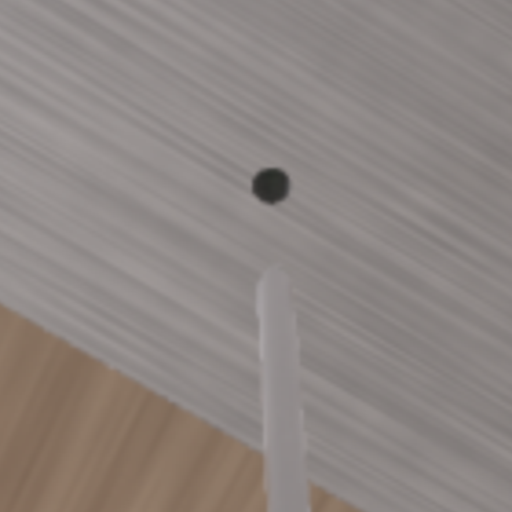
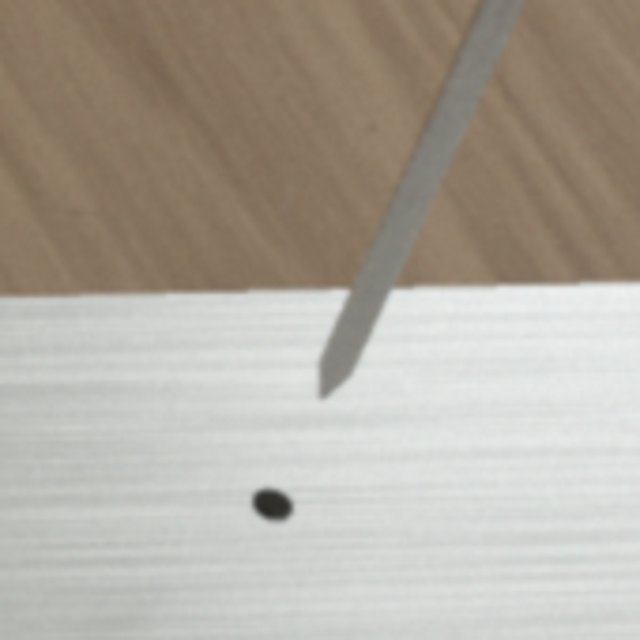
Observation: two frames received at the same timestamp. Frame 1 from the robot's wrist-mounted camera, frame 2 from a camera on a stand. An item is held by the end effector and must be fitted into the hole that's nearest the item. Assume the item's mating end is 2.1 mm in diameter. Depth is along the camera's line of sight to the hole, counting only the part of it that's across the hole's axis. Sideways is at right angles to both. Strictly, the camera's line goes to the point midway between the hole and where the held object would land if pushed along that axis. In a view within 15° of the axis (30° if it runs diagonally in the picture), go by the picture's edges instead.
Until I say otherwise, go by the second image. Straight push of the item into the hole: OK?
Yes. It's lined up and straight, so push it straight in.
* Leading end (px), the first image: (274, 263)
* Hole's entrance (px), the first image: (271, 186)
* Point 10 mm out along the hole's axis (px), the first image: (275, 256)
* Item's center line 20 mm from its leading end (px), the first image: (284, 443)
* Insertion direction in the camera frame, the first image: [0.00, -0.28, 0.96]
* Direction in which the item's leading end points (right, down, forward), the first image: [0.00, -0.28, 0.96]
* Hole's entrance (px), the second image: (272, 505)
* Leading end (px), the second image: (321, 399)
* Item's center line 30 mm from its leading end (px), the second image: (477, 53)
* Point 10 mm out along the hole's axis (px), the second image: (315, 409)
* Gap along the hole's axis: 11.0 mm
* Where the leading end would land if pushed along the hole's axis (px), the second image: (273, 504)
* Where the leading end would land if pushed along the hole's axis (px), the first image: (269, 185)
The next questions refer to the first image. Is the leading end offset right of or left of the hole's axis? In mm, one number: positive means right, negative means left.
-0.1
